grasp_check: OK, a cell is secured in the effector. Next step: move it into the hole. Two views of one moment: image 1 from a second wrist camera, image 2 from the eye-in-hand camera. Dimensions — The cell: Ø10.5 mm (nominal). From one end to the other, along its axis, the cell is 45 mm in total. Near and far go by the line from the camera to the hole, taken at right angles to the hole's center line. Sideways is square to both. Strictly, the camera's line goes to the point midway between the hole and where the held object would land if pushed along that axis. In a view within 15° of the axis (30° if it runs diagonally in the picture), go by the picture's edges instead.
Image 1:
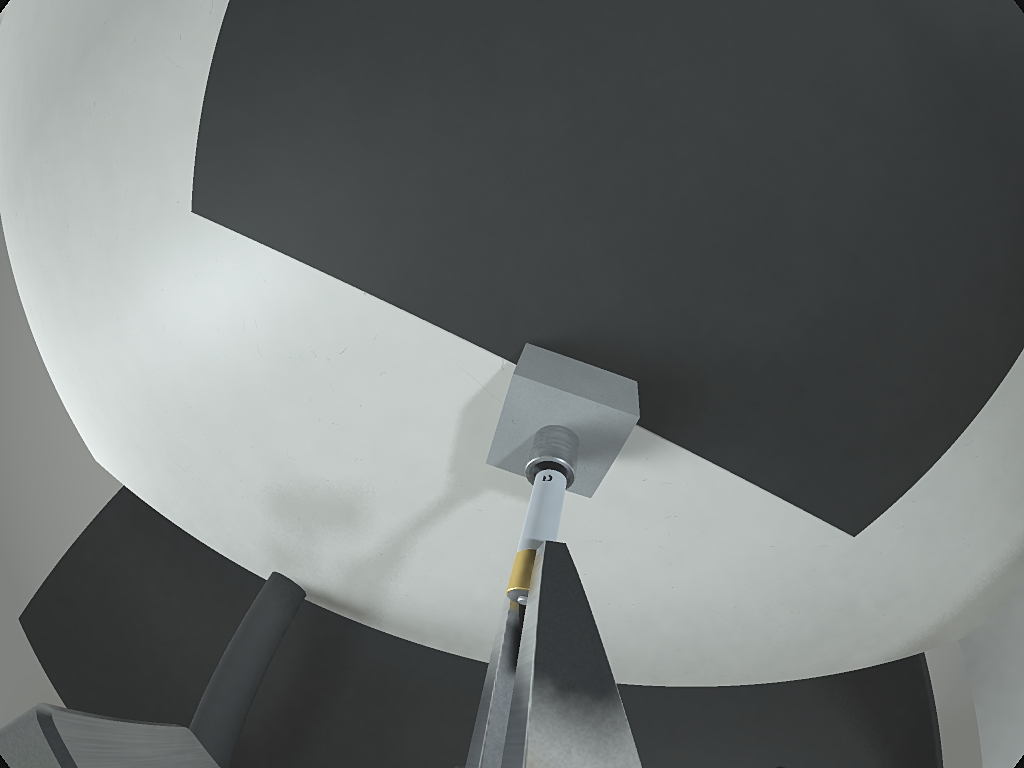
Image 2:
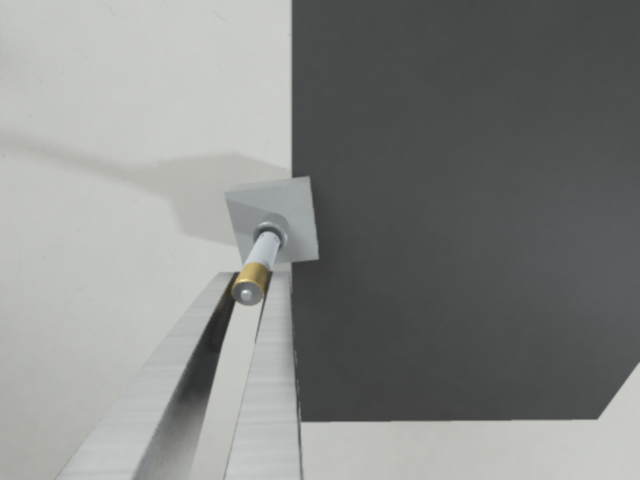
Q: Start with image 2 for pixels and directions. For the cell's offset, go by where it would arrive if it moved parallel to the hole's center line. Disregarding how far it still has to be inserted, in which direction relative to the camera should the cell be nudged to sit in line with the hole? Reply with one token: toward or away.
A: toward
